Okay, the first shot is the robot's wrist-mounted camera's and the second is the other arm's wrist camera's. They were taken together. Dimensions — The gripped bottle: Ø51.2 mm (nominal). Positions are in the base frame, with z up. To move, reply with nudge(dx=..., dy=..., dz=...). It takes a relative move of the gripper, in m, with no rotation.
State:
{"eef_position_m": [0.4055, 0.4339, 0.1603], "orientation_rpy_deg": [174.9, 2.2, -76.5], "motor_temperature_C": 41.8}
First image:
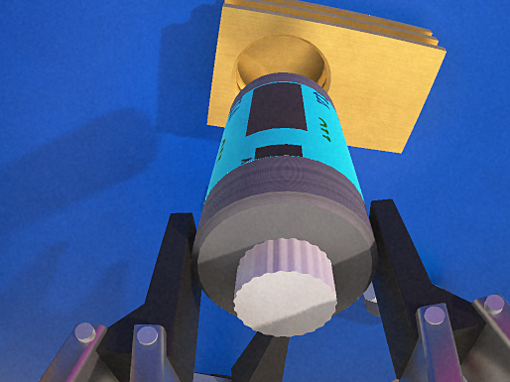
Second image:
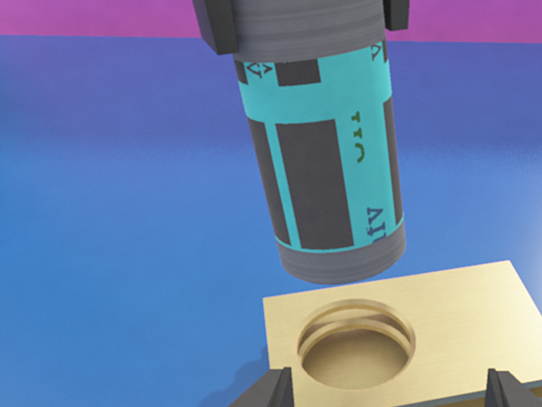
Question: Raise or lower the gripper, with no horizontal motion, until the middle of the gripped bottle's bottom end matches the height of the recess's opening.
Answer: nudge(dx=0.0000, dy=0.0000, dz=-0.0480)
